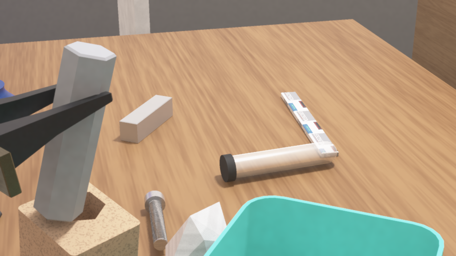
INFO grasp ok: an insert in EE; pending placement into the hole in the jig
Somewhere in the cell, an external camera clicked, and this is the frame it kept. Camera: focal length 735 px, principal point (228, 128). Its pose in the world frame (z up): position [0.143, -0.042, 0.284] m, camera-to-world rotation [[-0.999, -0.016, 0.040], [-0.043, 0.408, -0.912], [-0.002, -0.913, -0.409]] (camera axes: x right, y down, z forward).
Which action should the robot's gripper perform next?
Swing the insert's tail end 10.1 degrees to the left and 8.6 degrees toward the viewer, pivoting on its tip. Turn it 2.4 degrees anticlockwise, as seen from its tail end. Move the insert 11.8 mm to the right and 9.5 mm away from the viewer. Then push it straight in.
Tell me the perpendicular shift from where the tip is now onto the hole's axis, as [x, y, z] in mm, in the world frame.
[-9.3, -11.9, 0.1]
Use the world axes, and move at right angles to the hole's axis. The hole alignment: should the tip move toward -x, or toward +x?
-x
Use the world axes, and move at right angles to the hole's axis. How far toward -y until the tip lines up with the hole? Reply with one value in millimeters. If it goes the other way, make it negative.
11.9
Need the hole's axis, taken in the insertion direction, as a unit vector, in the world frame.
[0.12, -0.11, -0.99]
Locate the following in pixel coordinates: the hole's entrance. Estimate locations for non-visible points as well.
(79, 206)
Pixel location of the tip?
(57, 211)
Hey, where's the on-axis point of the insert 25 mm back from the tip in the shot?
(65, 171)
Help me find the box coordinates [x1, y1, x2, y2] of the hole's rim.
[53, 192, 104, 221]
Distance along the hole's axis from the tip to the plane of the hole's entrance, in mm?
3.9 mm
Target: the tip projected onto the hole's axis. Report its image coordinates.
(79, 200)
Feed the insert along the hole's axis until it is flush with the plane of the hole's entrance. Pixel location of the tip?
(57, 216)
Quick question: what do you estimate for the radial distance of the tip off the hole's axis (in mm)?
15.1 mm
